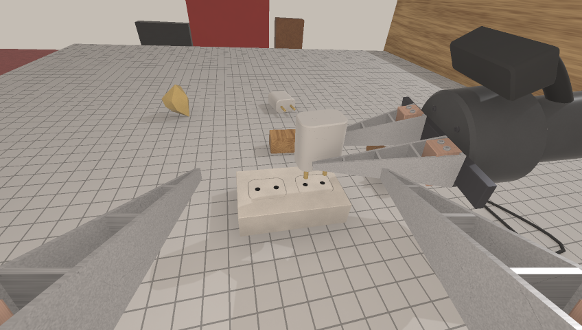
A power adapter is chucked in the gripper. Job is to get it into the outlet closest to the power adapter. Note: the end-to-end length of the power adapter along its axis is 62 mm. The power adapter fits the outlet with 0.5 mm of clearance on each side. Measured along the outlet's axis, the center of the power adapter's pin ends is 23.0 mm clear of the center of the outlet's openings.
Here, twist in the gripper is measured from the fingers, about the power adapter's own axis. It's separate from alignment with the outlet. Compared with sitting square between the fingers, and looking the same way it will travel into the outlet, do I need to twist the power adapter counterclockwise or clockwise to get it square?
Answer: clockwise

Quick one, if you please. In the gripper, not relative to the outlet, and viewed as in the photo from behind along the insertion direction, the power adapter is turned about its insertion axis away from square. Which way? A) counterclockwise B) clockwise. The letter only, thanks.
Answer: A

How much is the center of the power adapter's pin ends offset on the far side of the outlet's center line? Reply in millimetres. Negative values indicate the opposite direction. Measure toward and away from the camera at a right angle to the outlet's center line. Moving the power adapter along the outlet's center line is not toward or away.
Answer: -16

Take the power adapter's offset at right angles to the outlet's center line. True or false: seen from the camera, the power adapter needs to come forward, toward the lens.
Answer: False

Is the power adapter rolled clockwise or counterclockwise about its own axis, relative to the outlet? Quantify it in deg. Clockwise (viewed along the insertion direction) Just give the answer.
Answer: counterclockwise, 4 deg

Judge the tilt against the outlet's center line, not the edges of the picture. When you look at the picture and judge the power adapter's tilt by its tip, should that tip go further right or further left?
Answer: The tip should go further left.
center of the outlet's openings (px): (313, 183)
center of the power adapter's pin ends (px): (315, 176)
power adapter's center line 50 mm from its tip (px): (320, 130)
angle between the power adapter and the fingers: 82 deg
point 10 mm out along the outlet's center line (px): (315, 176)
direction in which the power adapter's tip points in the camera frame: [-0.02, 0.78, 0.62]
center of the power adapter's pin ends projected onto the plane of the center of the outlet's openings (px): (312, 193)
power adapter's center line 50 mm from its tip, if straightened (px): (323, 129)
